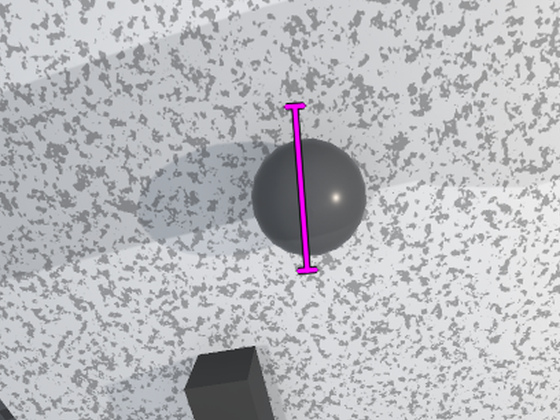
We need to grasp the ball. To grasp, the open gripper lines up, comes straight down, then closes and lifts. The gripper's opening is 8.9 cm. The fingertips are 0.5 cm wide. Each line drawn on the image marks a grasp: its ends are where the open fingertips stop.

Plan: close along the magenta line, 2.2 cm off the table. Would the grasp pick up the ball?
Yes.
